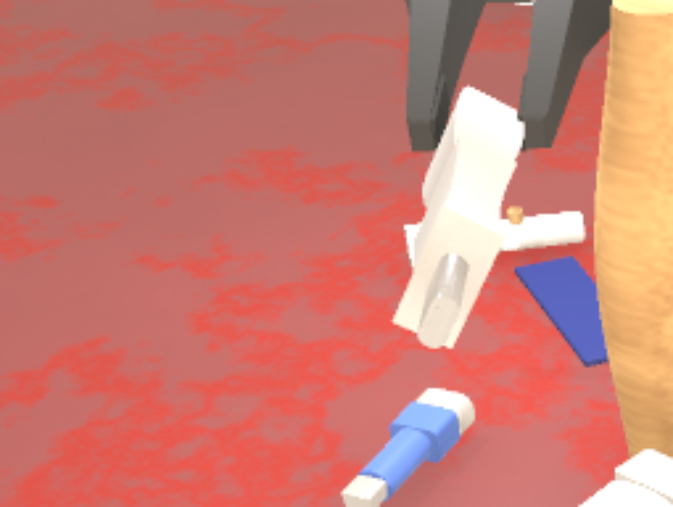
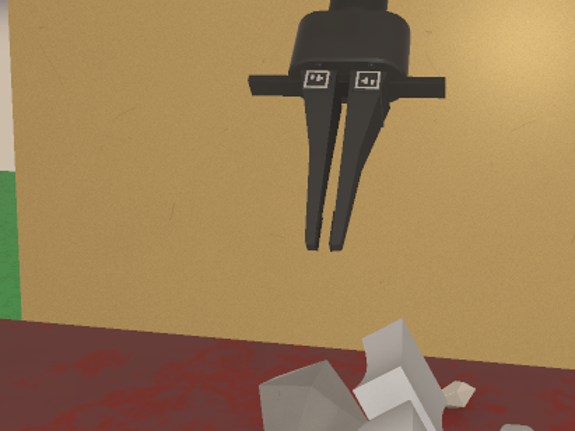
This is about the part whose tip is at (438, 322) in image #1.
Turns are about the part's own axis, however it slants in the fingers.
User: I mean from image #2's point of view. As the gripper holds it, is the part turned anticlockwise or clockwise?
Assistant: anticlockwise

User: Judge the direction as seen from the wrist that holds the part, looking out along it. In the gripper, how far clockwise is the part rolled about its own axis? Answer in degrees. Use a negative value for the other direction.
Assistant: -30

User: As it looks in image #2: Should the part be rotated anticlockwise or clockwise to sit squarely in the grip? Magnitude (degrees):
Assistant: 30 deg clockwise
